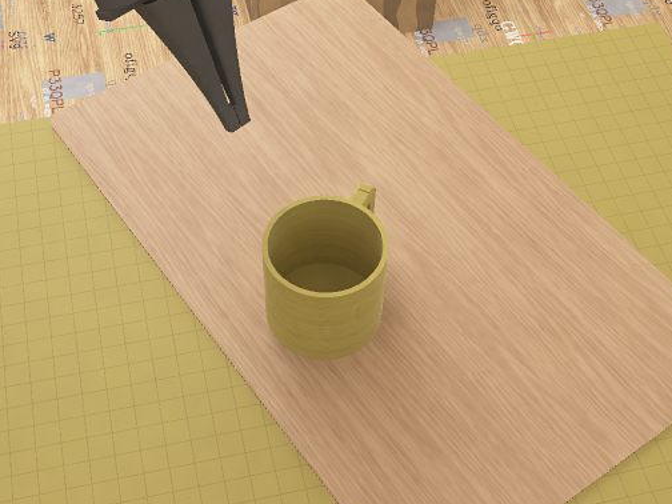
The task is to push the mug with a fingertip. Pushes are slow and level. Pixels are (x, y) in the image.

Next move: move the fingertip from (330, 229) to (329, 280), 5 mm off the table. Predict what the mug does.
It slides along with almost no turn.

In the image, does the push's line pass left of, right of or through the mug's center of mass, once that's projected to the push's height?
Through it

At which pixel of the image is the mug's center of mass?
(328, 277)
